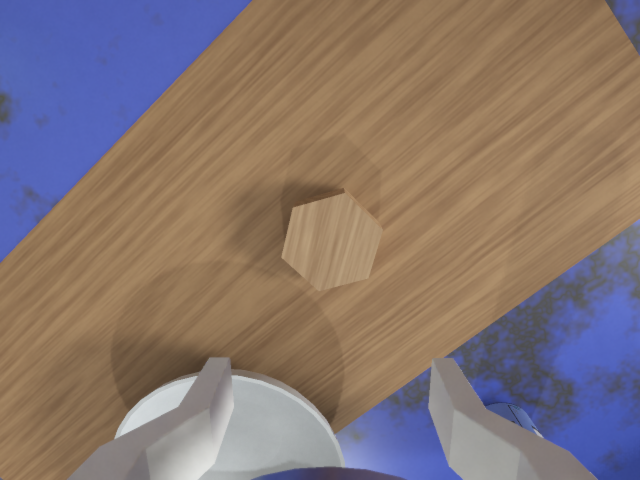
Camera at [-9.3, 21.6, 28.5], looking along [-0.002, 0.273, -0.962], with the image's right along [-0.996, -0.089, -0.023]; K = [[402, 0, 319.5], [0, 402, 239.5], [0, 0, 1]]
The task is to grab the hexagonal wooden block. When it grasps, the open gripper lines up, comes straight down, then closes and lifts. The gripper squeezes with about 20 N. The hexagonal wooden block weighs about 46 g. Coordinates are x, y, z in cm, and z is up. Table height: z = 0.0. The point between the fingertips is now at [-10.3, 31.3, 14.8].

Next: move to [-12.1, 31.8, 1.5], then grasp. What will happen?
A finger hits the hexagonal wooden block on the way in.

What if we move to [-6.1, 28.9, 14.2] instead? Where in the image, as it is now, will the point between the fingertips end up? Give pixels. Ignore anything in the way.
[229, 312]

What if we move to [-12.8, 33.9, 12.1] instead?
[377, 401]

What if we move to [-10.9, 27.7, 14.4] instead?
[354, 298]

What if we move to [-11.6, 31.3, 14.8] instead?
[364, 386]

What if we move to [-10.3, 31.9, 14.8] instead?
[328, 397]

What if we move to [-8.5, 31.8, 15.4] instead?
[281, 400]

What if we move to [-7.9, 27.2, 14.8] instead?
[275, 280]

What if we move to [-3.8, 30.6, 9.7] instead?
[204, 299]
